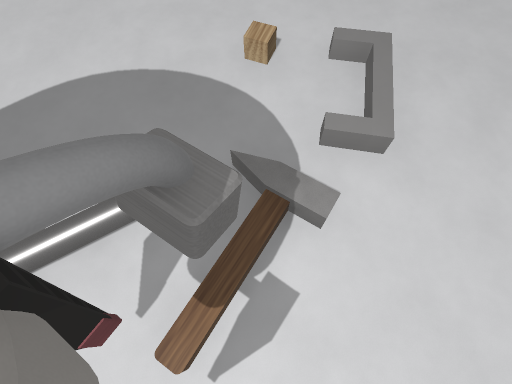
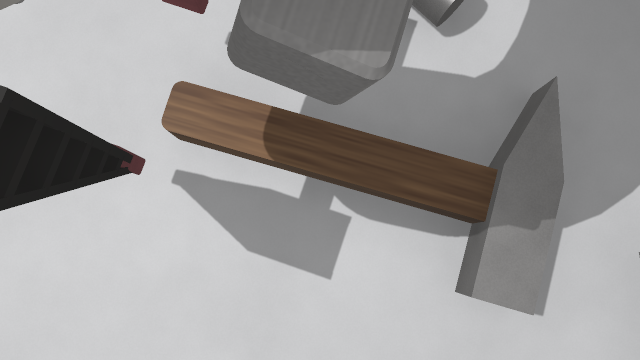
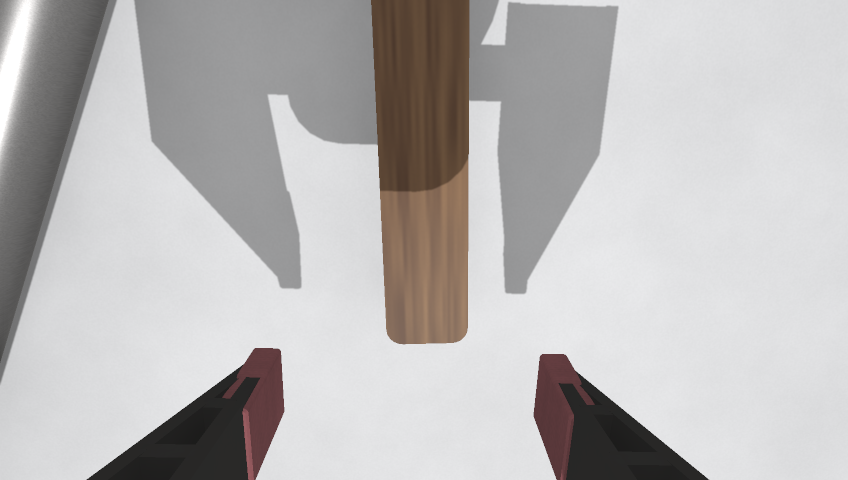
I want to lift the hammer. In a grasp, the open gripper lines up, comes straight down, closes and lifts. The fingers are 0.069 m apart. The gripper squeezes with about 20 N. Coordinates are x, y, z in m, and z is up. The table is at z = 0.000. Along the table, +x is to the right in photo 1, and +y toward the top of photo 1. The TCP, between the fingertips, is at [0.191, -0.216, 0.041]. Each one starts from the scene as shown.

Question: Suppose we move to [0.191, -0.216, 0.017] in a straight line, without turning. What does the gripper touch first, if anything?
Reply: Nothing

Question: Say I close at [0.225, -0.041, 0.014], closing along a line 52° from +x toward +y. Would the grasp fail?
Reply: Yes

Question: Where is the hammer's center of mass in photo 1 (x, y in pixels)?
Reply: [283, 195]

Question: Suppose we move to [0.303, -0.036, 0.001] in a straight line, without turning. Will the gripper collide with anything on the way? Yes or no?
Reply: Yes

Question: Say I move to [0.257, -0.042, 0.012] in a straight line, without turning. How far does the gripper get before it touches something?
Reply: About 0.130 m
